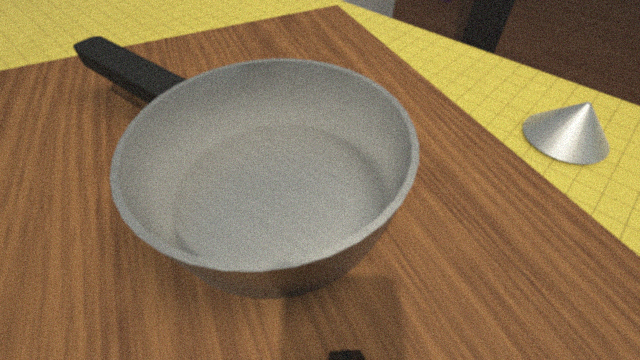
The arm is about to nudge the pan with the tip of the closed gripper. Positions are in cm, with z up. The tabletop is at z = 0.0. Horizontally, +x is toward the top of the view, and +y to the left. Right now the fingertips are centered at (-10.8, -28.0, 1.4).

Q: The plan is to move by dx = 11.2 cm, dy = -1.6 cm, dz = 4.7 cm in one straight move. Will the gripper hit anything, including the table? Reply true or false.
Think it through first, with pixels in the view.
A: Path of the gripper's tip: (344, 354) to (369, 93)
Height above the table: 1.4 cm to 6.2 cm
After 3.6 cm, a finger hits the pan at (339, 261).
Answer: true
